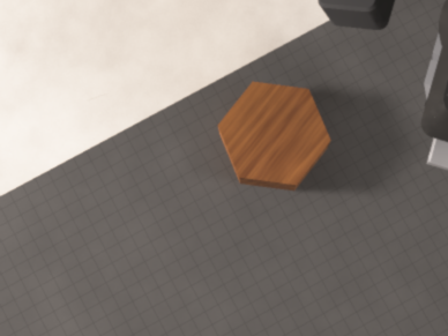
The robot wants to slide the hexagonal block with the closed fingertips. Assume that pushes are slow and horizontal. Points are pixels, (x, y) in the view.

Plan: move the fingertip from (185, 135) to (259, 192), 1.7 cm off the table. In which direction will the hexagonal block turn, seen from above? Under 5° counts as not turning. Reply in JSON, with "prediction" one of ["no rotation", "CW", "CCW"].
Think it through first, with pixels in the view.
In the view, it goes mostly right.
The center of mass is at (273, 137).
The push's line passes below the center of mass.
Pushing right, below the center of mass, turns it counterclockwise.
Answer: {"prediction": "CCW"}
